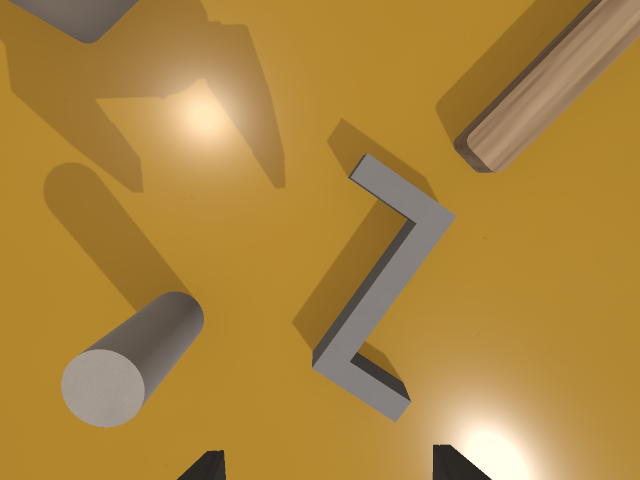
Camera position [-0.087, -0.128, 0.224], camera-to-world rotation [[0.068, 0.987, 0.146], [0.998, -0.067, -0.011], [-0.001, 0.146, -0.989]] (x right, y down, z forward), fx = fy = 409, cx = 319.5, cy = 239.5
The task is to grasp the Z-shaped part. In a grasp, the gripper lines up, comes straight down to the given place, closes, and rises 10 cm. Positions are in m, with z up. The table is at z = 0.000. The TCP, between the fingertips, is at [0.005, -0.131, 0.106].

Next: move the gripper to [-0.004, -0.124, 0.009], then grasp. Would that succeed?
Yes

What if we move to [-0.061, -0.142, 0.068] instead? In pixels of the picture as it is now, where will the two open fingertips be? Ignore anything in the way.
[201, 252] and [372, 247]

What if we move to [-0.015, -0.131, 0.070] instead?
[241, 362] and [406, 358]

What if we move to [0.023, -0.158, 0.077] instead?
[180, 466] and [347, 461]

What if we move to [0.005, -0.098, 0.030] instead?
[326, 361] and [457, 358]

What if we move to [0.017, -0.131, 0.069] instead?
[248, 435] and [409, 431]

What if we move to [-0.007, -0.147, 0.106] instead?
[172, 441] and [381, 436]
